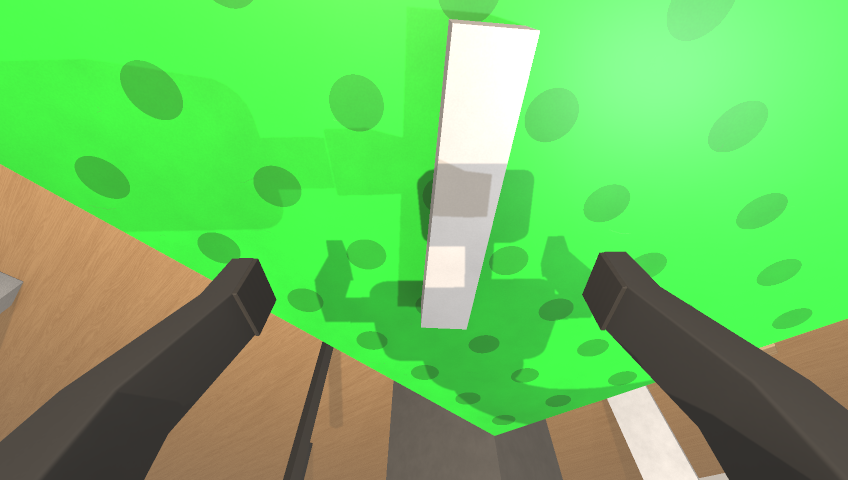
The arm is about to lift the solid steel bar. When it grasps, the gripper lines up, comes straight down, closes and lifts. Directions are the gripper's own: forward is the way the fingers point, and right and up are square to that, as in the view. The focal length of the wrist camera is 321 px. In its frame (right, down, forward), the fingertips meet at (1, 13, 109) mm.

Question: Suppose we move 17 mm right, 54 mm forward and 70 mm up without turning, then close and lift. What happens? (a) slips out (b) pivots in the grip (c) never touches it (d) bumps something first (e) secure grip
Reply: b
